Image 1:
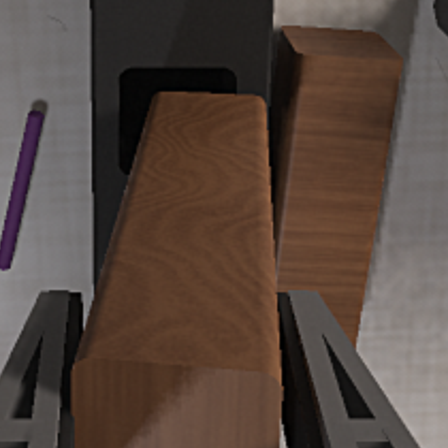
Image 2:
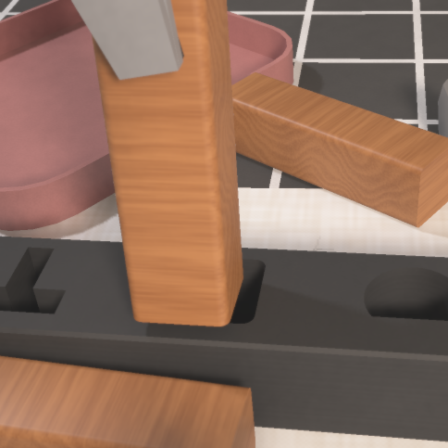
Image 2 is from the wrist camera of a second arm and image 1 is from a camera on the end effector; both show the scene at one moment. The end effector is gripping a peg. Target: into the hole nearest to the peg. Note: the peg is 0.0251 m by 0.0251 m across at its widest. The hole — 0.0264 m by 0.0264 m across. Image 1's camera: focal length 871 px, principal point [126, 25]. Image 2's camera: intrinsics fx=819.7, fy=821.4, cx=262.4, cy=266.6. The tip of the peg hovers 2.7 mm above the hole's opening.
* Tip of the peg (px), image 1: [207, 146]
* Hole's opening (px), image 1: [176, 122]
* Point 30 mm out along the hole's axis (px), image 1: [185, 181]
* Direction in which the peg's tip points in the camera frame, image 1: [0.13, -0.27, 0.95]
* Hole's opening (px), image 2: [212, 288]
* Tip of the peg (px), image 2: [190, 296]
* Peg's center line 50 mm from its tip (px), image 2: [171, 117]
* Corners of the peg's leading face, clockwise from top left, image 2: [156, 268], [244, 273], [228, 327], [131, 321]
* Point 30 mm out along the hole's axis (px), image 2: [201, 197]
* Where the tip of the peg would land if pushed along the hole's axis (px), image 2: [191, 304]
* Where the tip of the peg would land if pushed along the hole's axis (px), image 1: [206, 141]
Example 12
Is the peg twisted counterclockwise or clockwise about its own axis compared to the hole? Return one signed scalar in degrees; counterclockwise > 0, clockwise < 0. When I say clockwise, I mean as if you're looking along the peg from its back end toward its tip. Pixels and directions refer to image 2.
0
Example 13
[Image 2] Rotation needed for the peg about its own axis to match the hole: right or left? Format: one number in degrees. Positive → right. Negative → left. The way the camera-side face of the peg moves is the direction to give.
0
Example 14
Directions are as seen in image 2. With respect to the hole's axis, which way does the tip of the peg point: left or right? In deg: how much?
Left, 2 degrees
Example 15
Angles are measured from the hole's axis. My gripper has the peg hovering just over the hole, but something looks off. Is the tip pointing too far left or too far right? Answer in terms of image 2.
Too far left.
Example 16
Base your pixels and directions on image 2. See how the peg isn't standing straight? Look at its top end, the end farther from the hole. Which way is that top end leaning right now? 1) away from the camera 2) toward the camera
1
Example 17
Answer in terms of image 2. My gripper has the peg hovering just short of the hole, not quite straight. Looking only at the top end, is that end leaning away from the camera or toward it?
Away from the camera.
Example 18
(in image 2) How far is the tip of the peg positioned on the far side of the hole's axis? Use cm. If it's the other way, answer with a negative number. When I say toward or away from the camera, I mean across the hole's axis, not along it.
-0.5
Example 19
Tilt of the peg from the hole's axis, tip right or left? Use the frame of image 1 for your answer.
Right
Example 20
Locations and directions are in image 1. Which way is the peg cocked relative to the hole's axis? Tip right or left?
Right
